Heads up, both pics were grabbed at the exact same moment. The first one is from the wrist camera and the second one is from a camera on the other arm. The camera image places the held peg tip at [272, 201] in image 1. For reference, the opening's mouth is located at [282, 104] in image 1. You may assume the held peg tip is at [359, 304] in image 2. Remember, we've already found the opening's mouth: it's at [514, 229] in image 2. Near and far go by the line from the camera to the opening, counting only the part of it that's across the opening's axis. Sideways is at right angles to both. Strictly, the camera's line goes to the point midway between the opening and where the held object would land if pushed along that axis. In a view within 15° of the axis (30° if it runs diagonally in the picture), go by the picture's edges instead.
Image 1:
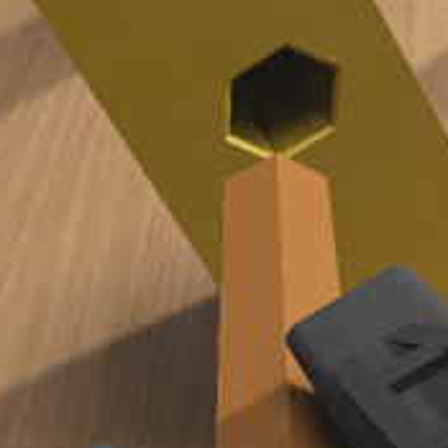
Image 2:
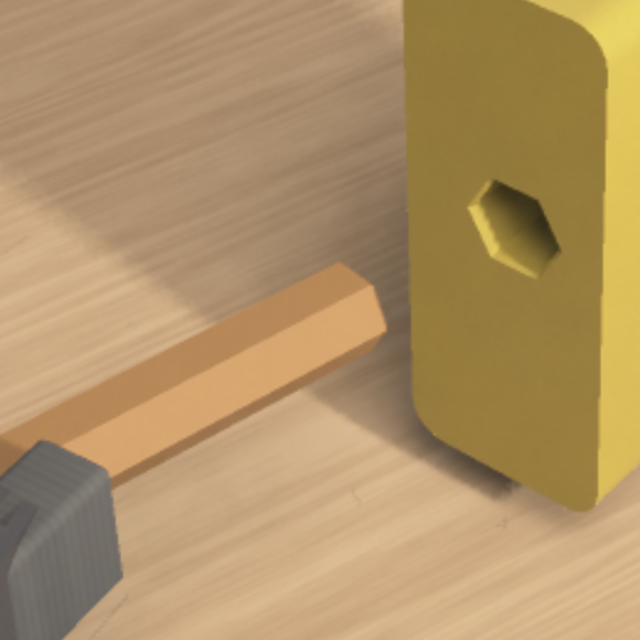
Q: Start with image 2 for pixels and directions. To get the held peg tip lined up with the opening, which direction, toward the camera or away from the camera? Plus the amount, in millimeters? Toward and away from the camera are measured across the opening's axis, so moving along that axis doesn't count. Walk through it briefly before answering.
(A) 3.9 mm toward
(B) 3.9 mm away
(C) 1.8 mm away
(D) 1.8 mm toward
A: Image 2: tip at [359, 304], opening at [514, 229]
Image 1: tip at [272, 201], opening at [282, 104]
Let g be the gap along the axis, d the offset away from image 2's camera, and s the offset downward in image 2
s ≈ -4.6 mm
In image 2 it looks 19.0 mm out along the axis: 0.79 g + 0.62 d + 0.01 s = 19.0
In image 1 it looks -6.0 mm across the axis (right is positive): -0.67 d + 0.74 s = -6.0
Solving: g = 21.1 mm, d = 3.9 mm
=> A
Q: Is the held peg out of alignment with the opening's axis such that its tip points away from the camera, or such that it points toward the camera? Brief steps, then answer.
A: If it were straight, the held peg would be seen about 55° from end-on
It's seen about 60° from end-on
Its tail end leans 60 - 55 = 5° away from the camera, so its tip points toward the camera
=> Toward
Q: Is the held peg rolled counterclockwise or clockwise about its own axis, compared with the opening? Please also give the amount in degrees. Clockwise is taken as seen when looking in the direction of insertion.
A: 0°
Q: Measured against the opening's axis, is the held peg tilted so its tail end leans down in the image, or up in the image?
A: Up
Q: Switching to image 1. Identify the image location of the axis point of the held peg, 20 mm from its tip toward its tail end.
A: [276, 291]
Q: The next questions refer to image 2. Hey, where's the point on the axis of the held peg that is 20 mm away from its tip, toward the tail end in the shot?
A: [219, 377]
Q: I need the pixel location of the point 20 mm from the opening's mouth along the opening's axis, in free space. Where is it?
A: [407, 317]
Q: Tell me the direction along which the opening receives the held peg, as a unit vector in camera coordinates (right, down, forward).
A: [0.62, -0.46, 0.64]
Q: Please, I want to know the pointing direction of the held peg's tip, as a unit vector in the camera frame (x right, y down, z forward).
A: [0.75, -0.35, 0.56]
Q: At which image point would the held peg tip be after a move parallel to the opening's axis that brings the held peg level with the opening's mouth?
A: [474, 211]
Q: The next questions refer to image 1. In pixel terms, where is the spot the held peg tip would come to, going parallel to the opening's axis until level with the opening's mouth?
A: [234, 137]
